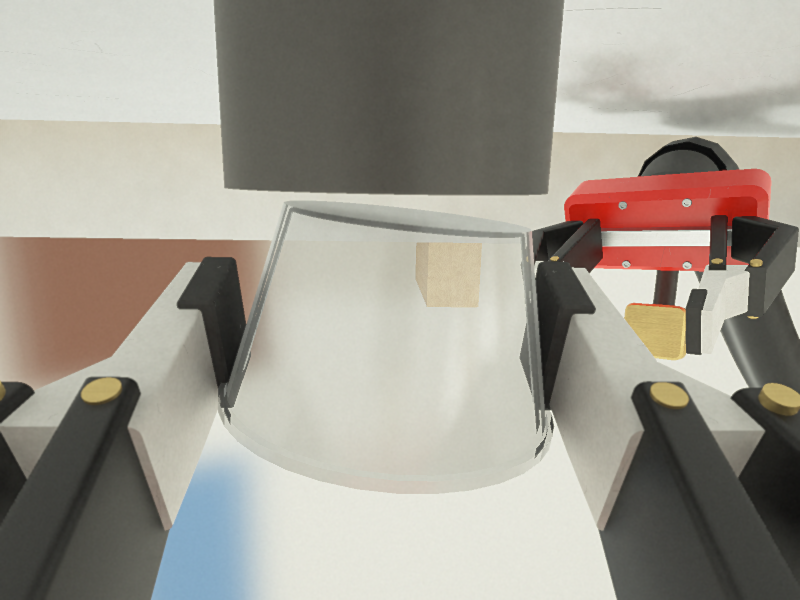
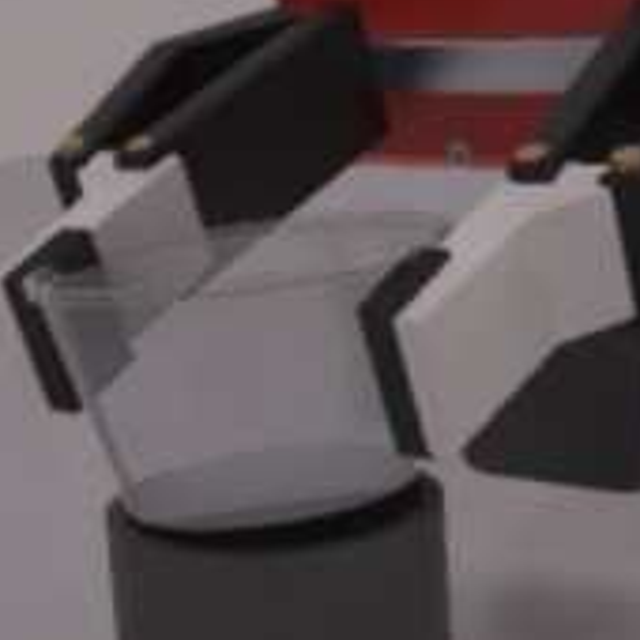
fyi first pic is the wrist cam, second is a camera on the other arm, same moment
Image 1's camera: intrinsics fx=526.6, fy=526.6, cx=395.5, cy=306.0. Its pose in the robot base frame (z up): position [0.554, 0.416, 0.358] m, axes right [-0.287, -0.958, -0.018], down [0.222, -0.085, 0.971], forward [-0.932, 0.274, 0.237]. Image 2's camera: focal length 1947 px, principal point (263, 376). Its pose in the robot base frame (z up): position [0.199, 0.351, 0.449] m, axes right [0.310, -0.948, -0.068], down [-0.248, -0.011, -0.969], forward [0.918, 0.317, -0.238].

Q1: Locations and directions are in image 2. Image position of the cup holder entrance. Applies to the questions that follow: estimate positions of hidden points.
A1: (274, 500)

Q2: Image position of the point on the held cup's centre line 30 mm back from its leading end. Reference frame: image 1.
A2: (390, 371)

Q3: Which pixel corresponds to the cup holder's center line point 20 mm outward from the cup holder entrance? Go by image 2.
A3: (265, 373)

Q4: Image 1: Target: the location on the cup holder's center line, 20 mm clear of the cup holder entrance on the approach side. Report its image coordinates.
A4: (385, 306)

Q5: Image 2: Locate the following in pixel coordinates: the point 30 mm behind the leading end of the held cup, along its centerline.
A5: (243, 287)

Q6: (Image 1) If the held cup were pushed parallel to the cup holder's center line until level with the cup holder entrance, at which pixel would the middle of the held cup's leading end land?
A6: (408, 189)

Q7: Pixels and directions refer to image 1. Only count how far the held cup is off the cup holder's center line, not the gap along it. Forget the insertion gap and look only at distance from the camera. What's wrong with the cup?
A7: Too far from the camera.

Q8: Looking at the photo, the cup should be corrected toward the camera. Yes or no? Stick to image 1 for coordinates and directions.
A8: Yes

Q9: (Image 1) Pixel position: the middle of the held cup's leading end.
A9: (407, 214)

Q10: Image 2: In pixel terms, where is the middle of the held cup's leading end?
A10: (272, 485)

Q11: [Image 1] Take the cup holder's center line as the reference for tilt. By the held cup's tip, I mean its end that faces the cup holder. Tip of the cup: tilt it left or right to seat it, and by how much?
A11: Left by 5°

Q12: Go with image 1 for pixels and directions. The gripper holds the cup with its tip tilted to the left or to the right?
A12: The tip is tilted to the right.

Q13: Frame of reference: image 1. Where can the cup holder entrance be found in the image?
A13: (386, 189)

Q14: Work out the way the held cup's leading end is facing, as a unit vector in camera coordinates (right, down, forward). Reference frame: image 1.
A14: [0.11, -0.97, -0.23]

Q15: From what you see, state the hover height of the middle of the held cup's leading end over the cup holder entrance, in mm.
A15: 4.4 mm

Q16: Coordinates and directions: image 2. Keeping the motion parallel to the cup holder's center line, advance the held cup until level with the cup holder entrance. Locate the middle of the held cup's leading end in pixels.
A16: (274, 513)
